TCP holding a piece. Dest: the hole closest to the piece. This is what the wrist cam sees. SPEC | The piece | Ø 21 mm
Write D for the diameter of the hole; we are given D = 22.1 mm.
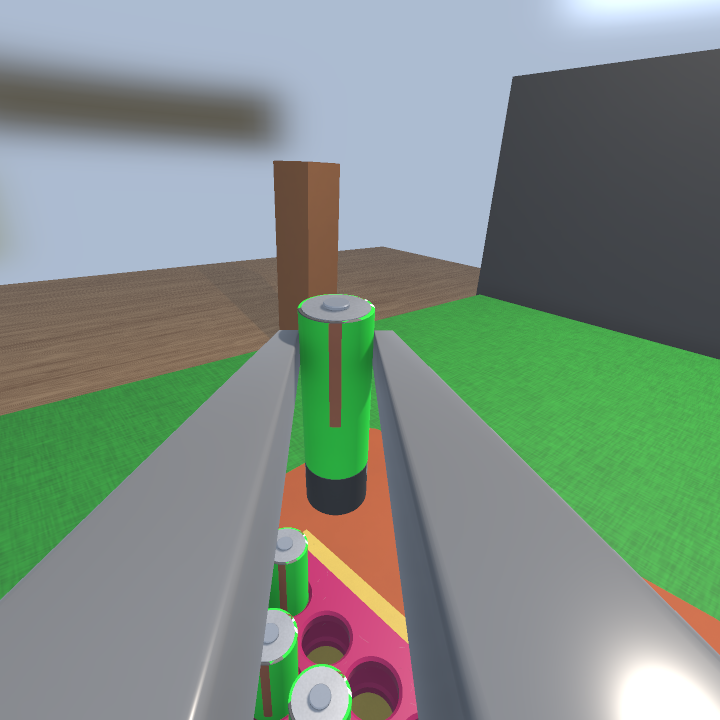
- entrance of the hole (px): [325, 636]
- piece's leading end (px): [336, 491]
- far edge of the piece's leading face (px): [336, 470]
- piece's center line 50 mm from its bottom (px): [336, 370]
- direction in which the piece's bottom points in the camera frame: [-0.03, 0.87, 0.48]
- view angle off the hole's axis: 31.5 degrees
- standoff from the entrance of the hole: 0.089 m
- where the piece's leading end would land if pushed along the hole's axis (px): [331, 648]
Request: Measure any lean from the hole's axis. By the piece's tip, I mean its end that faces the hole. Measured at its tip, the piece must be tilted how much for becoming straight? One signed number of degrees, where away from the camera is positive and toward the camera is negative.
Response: -4.5°
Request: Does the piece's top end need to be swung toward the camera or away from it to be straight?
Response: The top end needs to be swung away from the camera.
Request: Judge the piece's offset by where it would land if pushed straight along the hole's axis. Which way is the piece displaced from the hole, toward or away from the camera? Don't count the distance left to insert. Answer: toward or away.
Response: toward
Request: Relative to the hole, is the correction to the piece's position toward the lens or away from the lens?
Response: Away from the lens
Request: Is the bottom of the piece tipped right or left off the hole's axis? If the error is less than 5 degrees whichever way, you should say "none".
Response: none
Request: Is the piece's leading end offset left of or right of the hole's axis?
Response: right
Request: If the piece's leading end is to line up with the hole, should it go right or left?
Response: left
